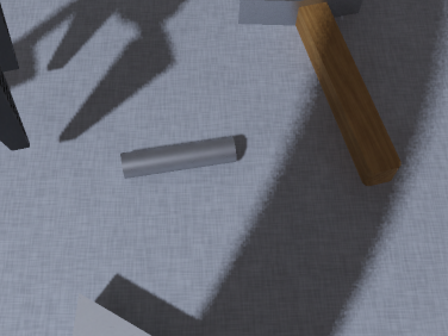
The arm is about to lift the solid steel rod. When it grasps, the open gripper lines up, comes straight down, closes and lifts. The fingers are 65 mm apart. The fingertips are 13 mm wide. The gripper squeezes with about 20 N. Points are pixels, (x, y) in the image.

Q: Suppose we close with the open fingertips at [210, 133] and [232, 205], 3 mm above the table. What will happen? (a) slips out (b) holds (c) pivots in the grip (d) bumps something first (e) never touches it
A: b
